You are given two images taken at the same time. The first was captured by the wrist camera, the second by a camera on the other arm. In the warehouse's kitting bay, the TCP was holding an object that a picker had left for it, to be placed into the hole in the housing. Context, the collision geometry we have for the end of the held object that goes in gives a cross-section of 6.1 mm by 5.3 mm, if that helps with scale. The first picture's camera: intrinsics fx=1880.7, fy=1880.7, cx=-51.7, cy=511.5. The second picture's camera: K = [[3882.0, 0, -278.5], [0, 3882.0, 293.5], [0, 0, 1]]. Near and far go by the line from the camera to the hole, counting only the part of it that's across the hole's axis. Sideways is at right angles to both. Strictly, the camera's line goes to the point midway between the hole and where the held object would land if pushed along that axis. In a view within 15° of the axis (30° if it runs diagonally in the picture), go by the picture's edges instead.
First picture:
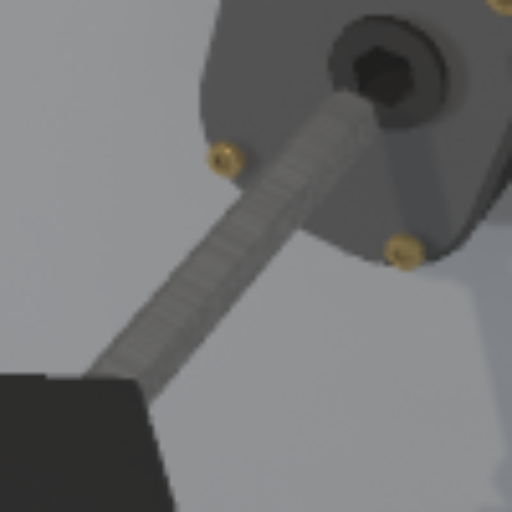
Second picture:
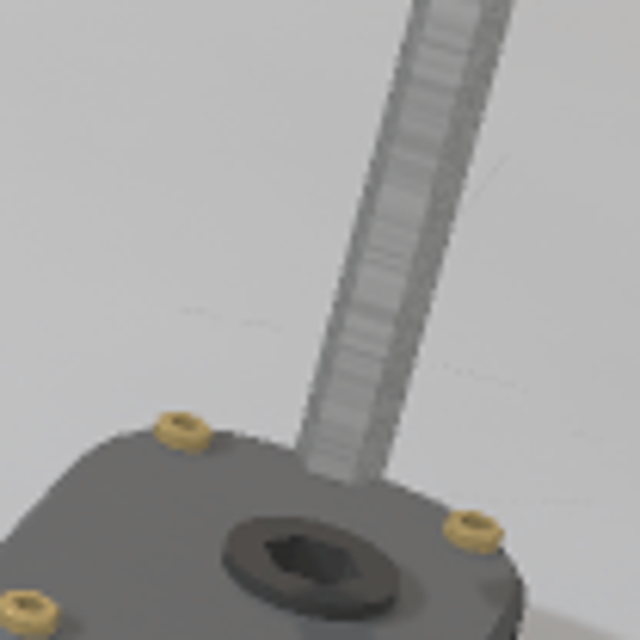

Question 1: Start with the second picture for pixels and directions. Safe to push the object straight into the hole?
Yes. It's lined up and straight, so guide it straight in.
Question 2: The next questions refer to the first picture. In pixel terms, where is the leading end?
[351, 115]
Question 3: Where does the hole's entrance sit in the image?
[384, 77]
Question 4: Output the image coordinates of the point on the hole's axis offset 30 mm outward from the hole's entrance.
[231, 255]
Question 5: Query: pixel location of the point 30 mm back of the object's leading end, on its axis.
[192, 301]
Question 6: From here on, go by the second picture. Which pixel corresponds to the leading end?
[337, 468]
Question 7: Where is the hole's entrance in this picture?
[313, 559]
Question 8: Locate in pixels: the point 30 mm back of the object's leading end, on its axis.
[451, 46]
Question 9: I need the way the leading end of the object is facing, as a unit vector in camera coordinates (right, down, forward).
[-0.17, 0.90, 0.41]
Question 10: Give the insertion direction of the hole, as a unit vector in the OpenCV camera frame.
[-0.17, 0.90, 0.41]
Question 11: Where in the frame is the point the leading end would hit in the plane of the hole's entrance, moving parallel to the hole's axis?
[313, 559]
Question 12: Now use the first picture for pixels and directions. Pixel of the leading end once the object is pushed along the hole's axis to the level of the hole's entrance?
[384, 77]
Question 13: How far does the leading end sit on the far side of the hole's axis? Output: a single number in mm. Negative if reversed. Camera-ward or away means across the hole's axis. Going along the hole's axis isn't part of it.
0.0
